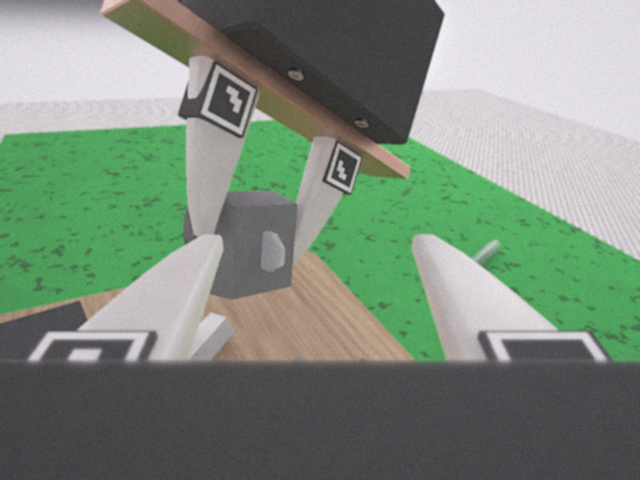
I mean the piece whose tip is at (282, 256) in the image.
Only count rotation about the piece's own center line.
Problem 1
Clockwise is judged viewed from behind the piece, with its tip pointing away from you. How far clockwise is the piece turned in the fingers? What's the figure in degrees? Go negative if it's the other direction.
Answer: 20
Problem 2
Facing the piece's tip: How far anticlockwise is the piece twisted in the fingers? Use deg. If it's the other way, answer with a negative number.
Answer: 20
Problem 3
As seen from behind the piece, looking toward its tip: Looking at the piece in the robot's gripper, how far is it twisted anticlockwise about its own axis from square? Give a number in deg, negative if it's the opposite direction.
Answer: -20
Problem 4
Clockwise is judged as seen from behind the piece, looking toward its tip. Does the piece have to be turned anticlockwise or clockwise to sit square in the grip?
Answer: anticlockwise
